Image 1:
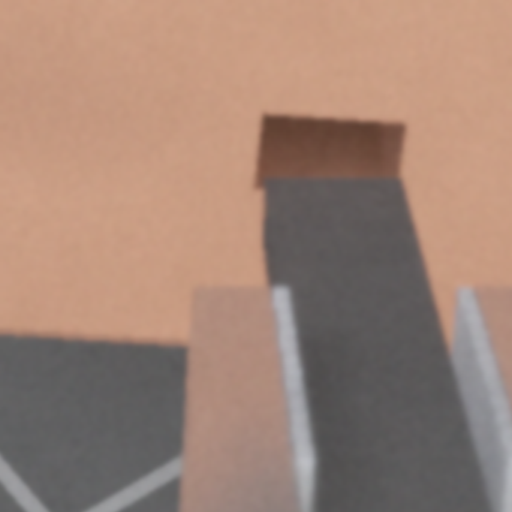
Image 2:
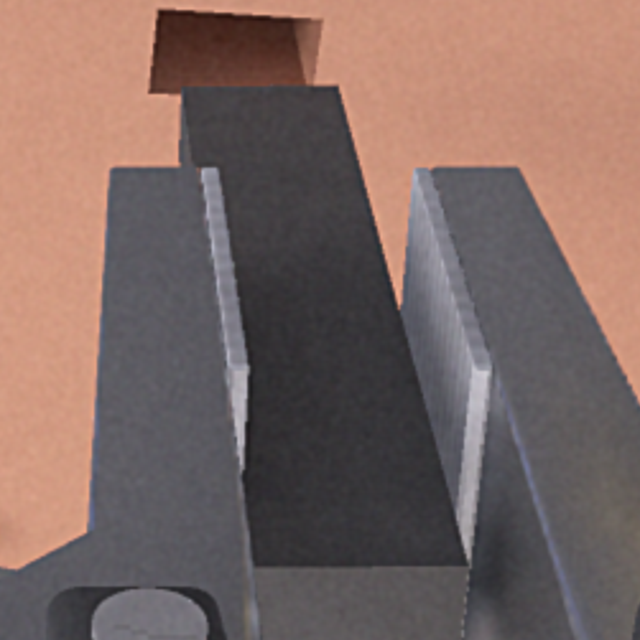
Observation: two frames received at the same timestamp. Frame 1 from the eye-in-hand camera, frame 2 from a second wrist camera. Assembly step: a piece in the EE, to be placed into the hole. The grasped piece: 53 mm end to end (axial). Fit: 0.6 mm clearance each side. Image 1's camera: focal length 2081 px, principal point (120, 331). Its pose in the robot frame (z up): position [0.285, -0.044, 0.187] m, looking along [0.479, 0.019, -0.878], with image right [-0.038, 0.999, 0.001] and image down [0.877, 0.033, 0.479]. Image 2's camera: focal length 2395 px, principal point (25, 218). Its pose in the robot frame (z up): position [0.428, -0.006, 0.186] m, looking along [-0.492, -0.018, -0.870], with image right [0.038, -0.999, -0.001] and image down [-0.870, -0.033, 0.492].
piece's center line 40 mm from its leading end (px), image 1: (384, 487)
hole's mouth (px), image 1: (329, 156)
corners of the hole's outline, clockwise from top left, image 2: (157, 8), (323, 19), (311, 103), (148, 93)
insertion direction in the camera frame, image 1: [0.00, -0.48, 0.88]
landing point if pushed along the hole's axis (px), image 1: (320, 156)
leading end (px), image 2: (257, 122)
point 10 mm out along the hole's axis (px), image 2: (246, 119)
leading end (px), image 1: (331, 210)
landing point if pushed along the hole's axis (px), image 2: (245, 56)
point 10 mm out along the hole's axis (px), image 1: (341, 207)
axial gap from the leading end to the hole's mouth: 10.4 mm
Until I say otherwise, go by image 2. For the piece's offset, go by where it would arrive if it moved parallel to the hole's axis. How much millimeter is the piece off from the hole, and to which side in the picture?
0.8 mm to the right
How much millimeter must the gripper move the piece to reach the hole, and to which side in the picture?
0.8 mm to the left
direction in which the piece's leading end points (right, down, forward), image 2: [-0.01, -0.49, 0.87]
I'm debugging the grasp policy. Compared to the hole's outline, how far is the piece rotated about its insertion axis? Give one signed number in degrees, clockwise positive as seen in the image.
-4°
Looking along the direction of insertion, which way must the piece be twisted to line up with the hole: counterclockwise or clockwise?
clockwise
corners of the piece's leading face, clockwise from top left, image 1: (264, 177), (402, 178), (397, 242), (261, 242)
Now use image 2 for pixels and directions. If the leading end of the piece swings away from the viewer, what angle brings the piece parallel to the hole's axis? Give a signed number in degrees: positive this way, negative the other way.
0
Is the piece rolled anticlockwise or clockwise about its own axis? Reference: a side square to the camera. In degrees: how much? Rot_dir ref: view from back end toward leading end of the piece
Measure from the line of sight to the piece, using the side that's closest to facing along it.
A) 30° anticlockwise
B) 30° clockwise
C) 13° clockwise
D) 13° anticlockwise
C
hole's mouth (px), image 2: (235, 56)
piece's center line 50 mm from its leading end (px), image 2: (348, 574)
